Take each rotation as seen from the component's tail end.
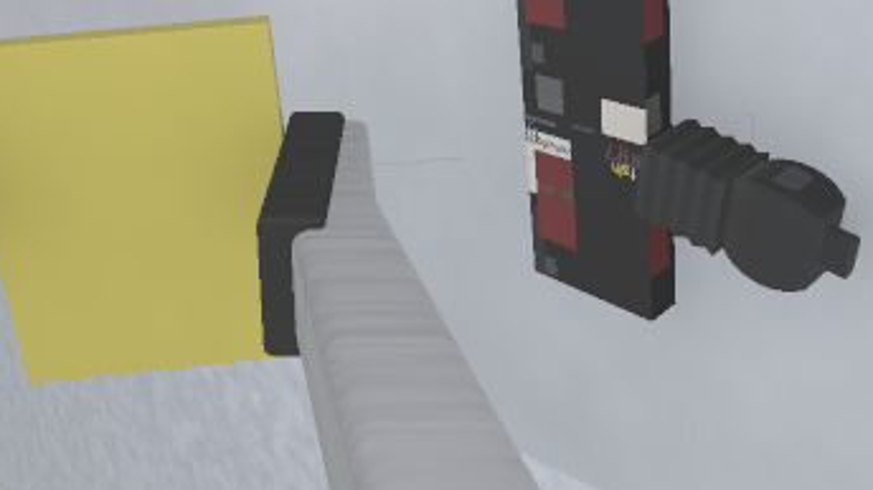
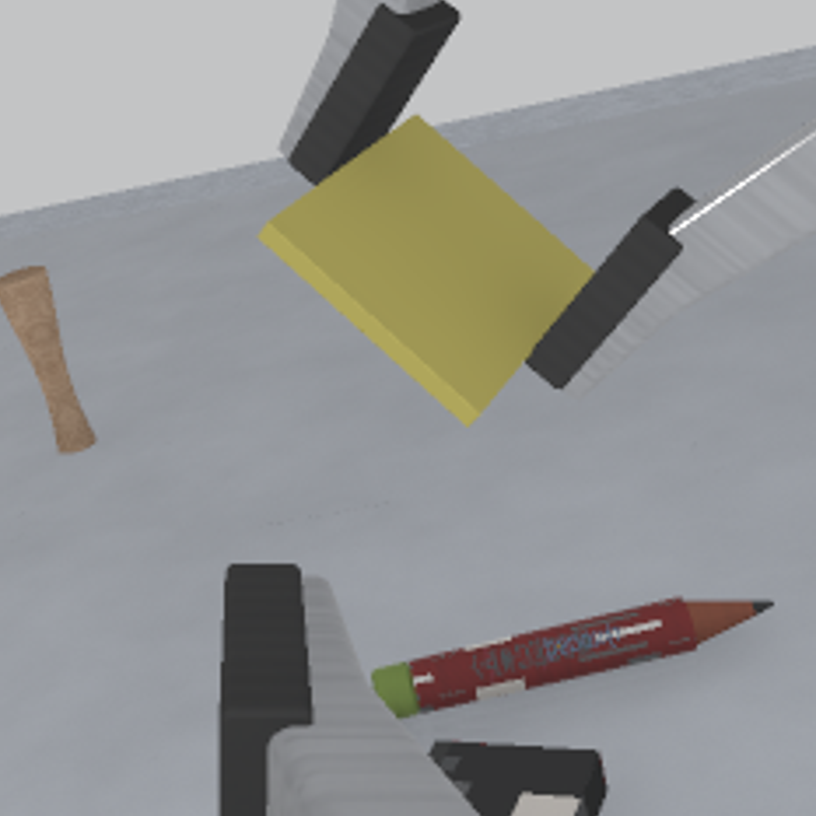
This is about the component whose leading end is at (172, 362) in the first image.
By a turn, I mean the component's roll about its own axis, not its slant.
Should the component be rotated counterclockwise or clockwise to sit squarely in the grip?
Clockwise

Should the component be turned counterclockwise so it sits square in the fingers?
No
